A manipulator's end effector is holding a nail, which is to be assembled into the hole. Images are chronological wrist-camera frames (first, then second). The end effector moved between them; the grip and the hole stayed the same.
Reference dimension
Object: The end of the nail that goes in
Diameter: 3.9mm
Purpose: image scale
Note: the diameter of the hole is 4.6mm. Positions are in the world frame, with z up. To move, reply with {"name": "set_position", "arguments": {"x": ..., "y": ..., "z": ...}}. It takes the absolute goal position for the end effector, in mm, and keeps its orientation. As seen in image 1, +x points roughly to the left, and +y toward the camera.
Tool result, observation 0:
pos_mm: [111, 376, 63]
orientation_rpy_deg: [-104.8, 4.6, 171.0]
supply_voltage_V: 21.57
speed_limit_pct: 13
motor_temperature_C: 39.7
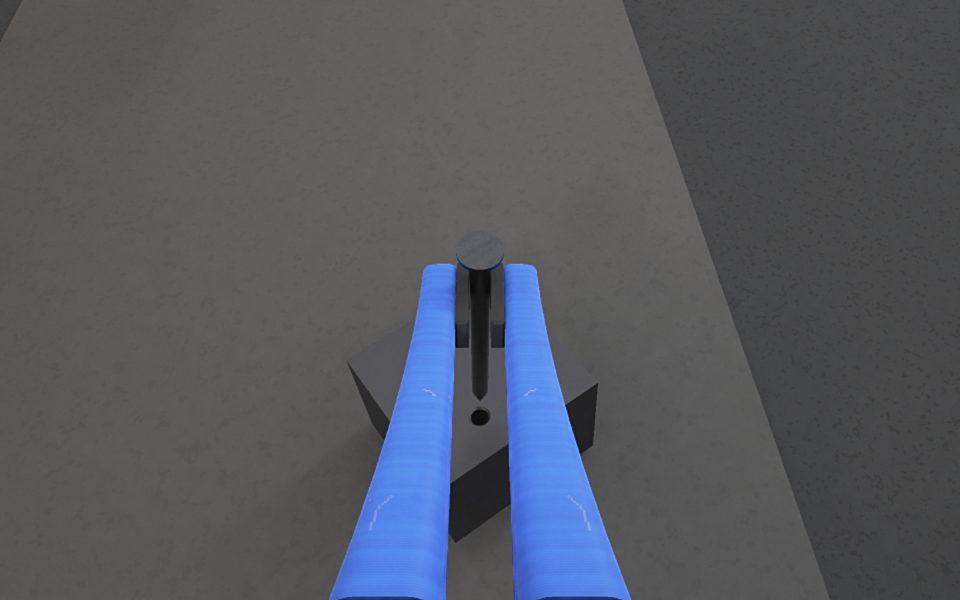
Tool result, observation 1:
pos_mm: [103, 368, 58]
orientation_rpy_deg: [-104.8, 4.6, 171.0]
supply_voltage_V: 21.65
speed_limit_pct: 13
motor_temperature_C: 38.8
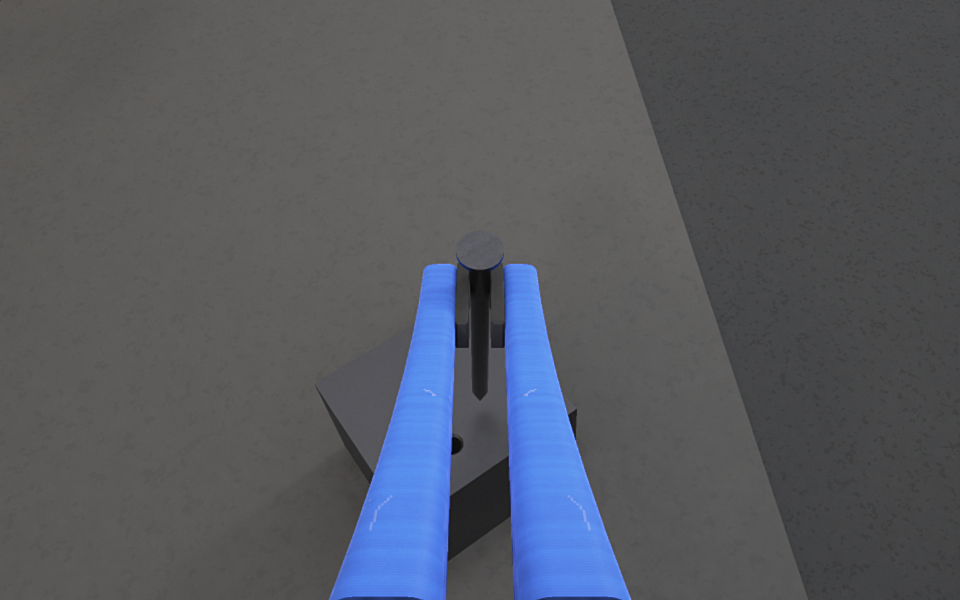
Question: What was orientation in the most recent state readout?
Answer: [-104.8, 4.6, 171.0]
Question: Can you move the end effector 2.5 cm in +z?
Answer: {"name": "set_position", "arguments": {"x": 103, "y": 368, "z": 83}}
